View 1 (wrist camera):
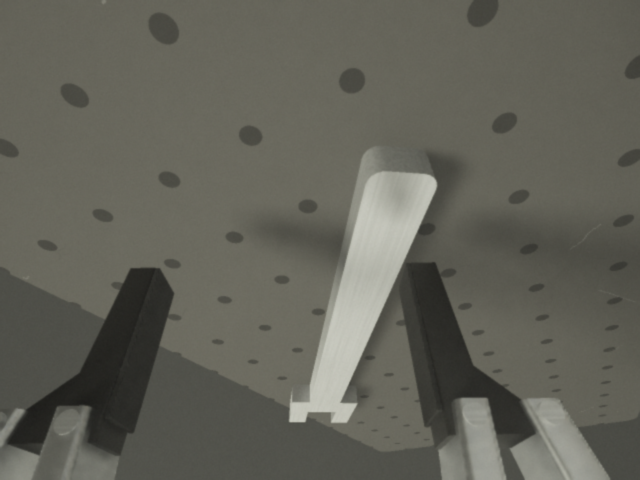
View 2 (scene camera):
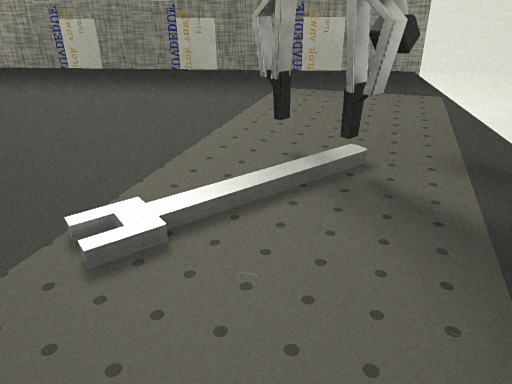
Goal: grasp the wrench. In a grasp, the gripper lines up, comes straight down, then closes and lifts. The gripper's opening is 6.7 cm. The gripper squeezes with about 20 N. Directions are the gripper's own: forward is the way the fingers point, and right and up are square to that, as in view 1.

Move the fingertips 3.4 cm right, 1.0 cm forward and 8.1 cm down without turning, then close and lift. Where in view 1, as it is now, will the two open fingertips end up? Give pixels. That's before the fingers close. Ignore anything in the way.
[300, 359] and [442, 356]

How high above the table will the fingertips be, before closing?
1.7 cm

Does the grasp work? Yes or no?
No
